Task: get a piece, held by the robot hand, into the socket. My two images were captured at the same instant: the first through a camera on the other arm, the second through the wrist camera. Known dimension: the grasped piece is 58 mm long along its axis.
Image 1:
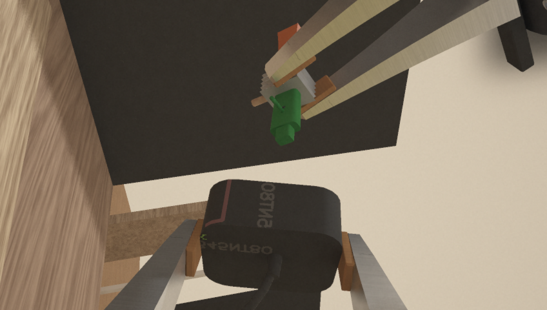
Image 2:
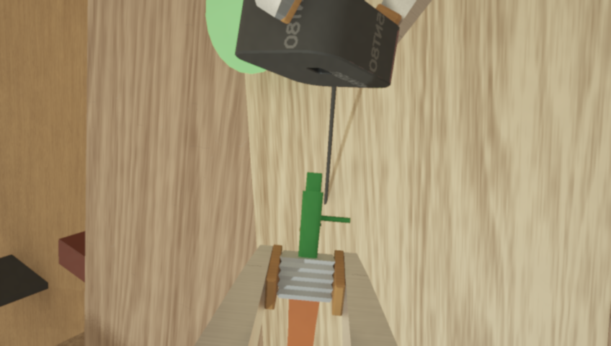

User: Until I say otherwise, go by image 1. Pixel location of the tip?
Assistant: [284, 140]
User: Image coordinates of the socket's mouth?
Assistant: [278, 211]
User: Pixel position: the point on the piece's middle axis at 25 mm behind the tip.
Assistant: [288, 89]
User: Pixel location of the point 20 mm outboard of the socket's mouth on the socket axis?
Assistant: [282, 163]
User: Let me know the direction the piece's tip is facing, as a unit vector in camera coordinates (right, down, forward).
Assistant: [-0.08, 0.78, -0.63]
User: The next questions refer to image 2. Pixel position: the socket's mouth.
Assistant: [319, 70]
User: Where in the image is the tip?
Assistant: [314, 173]
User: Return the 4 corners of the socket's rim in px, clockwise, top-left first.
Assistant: [305, 67], [319, 67], [332, 73], [318, 73]
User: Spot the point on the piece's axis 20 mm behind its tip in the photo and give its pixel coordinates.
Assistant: [308, 249]
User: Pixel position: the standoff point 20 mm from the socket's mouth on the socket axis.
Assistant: [307, 145]
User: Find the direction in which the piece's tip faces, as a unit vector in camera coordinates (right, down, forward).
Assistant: [0.08, -1.00, 0.05]
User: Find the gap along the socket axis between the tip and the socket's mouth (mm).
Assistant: 27.0
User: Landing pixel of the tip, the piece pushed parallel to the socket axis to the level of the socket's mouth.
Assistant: [330, 70]
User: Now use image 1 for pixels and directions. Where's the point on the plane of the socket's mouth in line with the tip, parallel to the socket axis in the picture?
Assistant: [279, 203]
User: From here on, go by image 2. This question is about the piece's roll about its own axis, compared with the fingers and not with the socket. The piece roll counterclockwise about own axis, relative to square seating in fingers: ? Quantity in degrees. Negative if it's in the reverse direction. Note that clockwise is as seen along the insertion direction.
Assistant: 0.0
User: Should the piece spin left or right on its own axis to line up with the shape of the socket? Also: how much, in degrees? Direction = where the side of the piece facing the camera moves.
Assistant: 34.4° left
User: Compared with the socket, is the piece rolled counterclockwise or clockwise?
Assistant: clockwise
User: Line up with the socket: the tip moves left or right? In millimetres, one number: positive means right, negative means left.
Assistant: -3.0
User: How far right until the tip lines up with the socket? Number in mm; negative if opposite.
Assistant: -3.0
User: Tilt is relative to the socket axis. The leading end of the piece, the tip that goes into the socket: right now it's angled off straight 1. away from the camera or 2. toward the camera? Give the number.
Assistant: 1
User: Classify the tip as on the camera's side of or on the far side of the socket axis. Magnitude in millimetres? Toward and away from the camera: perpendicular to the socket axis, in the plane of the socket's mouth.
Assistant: 2.4 mm to the camera's side
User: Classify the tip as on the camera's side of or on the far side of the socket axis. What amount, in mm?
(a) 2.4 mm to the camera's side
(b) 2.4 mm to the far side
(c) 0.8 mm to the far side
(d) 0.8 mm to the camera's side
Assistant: a
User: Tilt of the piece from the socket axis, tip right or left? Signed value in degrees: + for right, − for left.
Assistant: -4.2
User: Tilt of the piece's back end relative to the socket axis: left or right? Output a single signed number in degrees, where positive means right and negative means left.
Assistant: 4.2
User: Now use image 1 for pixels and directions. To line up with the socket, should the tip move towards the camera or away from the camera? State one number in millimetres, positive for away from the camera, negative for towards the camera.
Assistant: 3.8
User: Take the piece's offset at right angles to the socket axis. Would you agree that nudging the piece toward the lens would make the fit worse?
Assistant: Yes
